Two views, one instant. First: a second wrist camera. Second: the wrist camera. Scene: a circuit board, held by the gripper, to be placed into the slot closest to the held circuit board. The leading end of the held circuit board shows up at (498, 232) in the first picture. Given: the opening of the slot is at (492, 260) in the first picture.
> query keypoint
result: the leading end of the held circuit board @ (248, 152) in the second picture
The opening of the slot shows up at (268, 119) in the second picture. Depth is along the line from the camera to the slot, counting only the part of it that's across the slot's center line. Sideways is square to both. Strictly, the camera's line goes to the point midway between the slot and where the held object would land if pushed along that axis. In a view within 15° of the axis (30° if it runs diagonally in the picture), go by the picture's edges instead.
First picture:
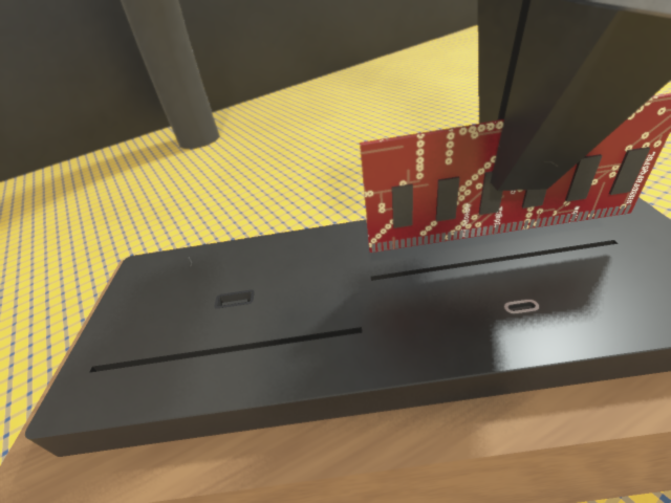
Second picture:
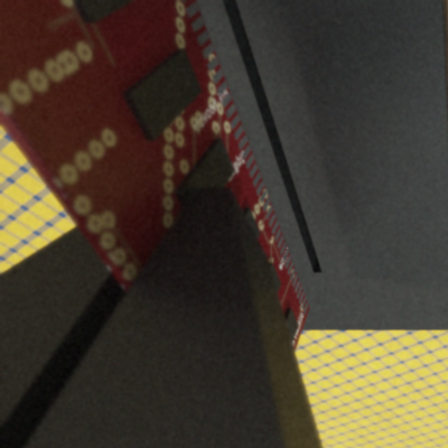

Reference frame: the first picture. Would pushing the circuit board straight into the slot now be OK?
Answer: Yes. It's lined up and straight, so slide it straight in.
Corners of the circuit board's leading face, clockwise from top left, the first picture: (375, 249), (621, 212), (624, 214), (376, 252)
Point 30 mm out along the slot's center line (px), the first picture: (507, 189)
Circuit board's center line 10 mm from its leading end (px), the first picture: (503, 208)
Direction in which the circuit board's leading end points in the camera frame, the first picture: [0.13, 0.76, 0.64]
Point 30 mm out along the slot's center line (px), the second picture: (210, 205)
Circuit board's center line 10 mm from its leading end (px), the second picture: (229, 181)
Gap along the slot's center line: 13 mm
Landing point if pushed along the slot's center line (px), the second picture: (269, 120)
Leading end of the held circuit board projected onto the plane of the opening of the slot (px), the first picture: (492, 259)
